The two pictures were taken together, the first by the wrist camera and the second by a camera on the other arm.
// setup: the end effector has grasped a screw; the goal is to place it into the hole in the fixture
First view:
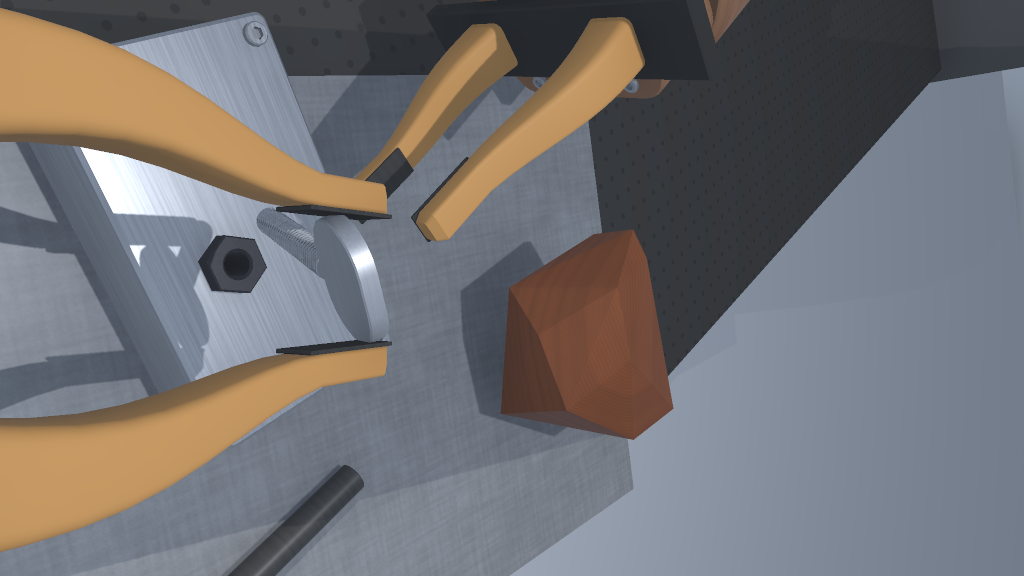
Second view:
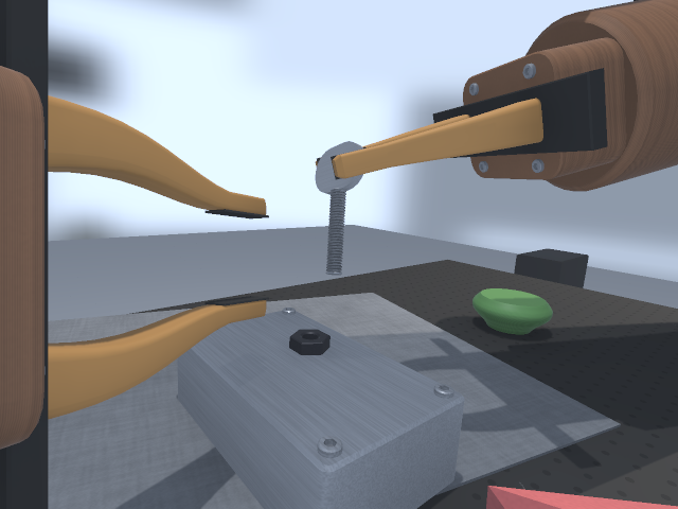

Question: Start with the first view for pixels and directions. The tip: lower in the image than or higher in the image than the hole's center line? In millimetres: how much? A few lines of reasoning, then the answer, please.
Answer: Tip at (269, 219), hole at (238, 264)
Gap along the axis ≈ 26.7 mm
Pushed straight in, it lands at (216, 226)
Its miss has a component of 39.7 px toward the top of the picture
Scale that way ≈ 4.08 px/mm
Offset = 39.7 / 4.08 = 9.7 mm
Final answer: 9.7 mm higher
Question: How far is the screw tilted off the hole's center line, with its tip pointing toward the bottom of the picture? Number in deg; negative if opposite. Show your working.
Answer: Tip at (269, 219)
30 mm back along its center line: (328, 263)
If it were straight, that would be at (346, 210)
The difference has a component of 51.5 px toward the bottom of the picture
At about 5.32 px/mm, that's 51.5 / 5.32 = 9.7 mm
Its back end leans asin(9.7 / 30) = 19° that way, so its tip points toward the top of the picture
Final answer: -19
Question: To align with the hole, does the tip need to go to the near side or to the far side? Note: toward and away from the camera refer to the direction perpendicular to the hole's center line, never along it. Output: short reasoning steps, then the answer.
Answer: The first view: tip at (269, 219), hole at (238, 264)
The second view: tip at (333, 274), hole at (310, 335)
Let g be the gap along the axis, d the offset away from the first view's camera, and s the offset downward in the first view
s ≈ -9.7 mm
In the first view it looks 6.7 mm out along the axis: 0.43 g + 0.9 d + 0.05 s = 6.7
In the second view it looks 21.7 mm out along the axis: 0.93 g - 0.12 d + 0.36 s = 21.7
Solving: g = 26.5 mm, d = -4.7 mm
Final answer: Far side
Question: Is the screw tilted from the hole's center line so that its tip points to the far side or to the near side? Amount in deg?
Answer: 8 deg to the far side
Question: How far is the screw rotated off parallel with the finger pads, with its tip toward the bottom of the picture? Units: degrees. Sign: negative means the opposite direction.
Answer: -20
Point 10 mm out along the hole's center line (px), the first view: (257, 263)
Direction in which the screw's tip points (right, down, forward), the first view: [-0.61, -0.33, 0.72]
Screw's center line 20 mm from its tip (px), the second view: (336, 219)
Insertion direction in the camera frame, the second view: [-0.05, 0.98, 0.20]
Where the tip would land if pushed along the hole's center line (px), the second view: (329, 344)
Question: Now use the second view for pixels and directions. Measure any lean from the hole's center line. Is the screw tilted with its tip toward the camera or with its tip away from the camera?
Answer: It's tilted 20° with its tip toward the camera.
